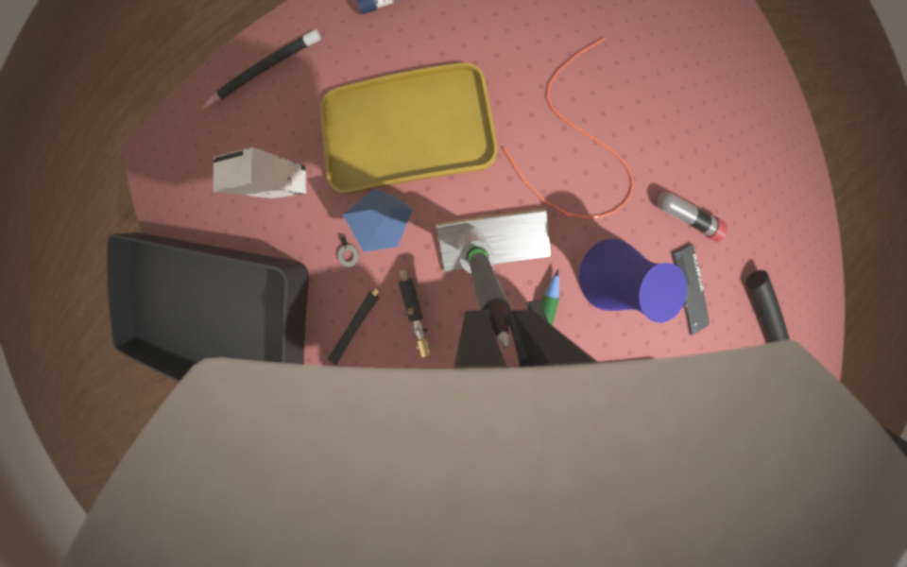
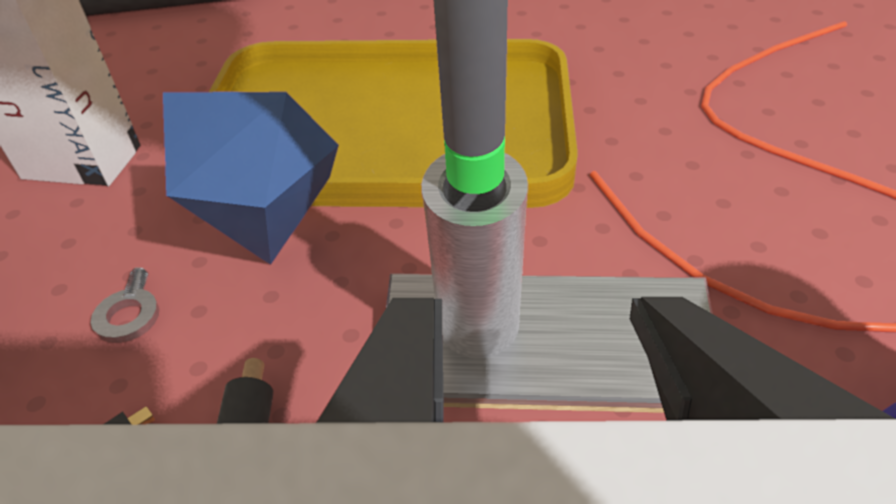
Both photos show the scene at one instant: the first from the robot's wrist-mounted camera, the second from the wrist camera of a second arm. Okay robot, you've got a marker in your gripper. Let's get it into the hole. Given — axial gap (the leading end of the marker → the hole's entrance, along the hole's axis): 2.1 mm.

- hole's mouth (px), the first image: (477, 257)
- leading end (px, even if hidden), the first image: (477, 257)
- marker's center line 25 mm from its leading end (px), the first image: (481, 268)
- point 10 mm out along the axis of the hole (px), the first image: (478, 261)
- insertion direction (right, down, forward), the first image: [-0.01, -0.32, 0.95]
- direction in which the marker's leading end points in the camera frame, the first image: [-0.02, -0.32, 0.95]
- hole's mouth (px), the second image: (474, 184)
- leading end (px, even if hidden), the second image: (475, 175)
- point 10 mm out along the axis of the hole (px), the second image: (473, 148)
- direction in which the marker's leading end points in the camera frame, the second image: [0.05, 0.59, 0.80]
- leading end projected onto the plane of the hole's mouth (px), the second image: (475, 182)
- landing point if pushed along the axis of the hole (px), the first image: (477, 256)
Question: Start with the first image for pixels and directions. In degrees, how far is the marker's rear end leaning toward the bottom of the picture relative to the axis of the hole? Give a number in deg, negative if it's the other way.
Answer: 0
